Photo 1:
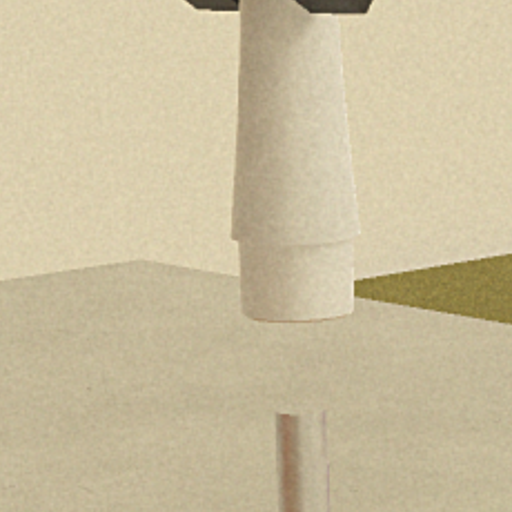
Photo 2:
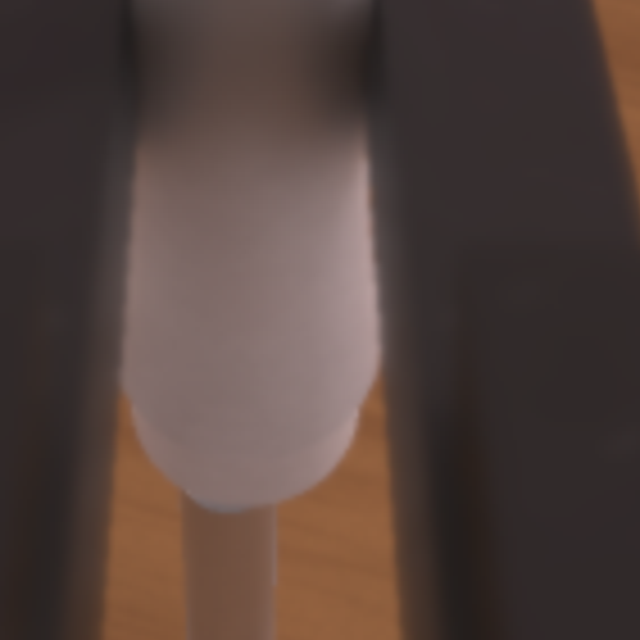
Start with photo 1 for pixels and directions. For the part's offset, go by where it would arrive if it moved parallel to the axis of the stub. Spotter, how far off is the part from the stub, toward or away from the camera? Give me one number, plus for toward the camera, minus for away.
+1.2 mm

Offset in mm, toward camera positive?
1.2 mm

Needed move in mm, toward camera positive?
-1.2 mm
